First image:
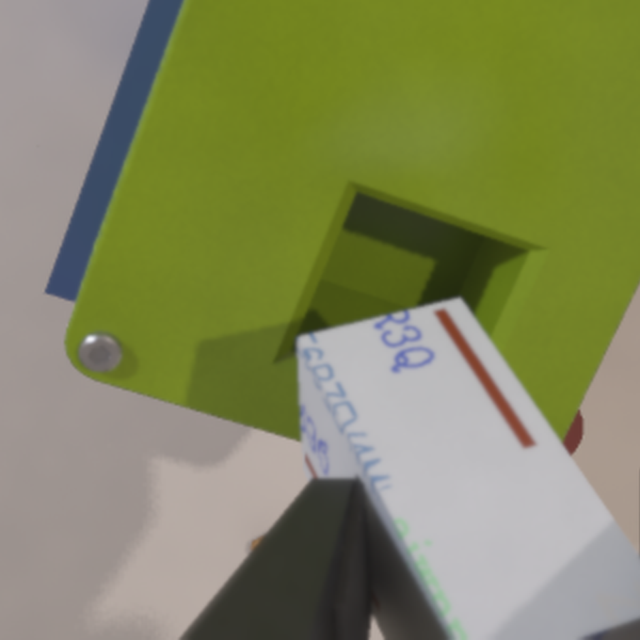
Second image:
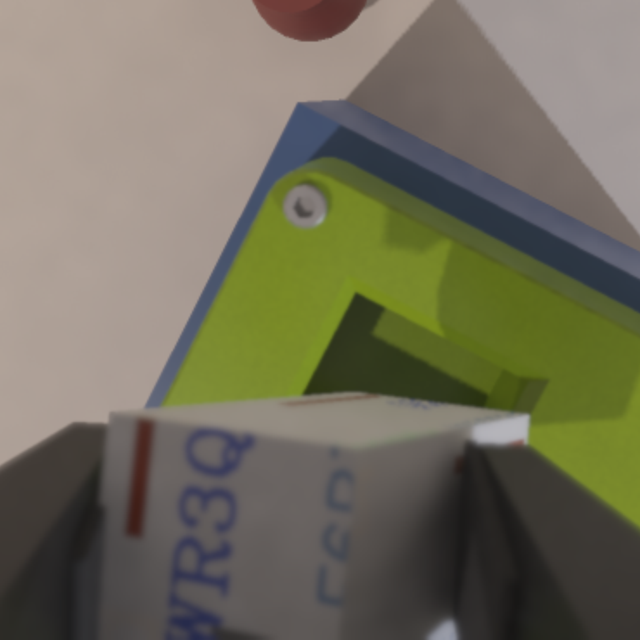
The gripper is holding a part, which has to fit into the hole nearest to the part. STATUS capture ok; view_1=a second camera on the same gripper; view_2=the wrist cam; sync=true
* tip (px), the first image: (381, 384)
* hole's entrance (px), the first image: (410, 307)
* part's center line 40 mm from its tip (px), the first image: (508, 604)
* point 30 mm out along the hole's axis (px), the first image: (422, 416)
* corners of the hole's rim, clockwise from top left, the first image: (356, 197), (532, 256), (461, 410), (289, 357)
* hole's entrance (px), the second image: (396, 424)
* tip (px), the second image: (430, 495)
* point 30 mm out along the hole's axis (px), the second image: (388, 492)
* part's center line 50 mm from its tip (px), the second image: (244, 558)
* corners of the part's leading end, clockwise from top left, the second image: (354, 392), (529, 414), (512, 605), (336, 571)
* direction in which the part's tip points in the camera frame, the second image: [0.38, 0.09, 0.92]
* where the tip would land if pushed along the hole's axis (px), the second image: (431, 439)
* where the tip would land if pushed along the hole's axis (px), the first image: (375, 298)
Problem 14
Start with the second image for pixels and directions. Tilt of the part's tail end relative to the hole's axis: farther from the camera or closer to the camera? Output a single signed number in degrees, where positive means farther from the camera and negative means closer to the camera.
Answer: -10
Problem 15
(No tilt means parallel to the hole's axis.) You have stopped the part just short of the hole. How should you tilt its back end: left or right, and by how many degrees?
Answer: Right, 18°
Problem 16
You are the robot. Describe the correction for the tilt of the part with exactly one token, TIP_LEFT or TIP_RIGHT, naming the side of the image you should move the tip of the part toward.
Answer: TIP_LEFT
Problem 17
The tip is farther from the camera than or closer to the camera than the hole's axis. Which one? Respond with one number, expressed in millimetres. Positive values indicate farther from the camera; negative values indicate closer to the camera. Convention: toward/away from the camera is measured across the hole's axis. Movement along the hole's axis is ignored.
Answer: +1.7
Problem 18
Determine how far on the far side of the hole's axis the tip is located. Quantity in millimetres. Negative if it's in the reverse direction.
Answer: +1.7
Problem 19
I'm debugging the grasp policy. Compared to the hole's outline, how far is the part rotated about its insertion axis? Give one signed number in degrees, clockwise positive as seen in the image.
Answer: -24°
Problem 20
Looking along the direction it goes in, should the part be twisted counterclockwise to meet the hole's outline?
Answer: No.
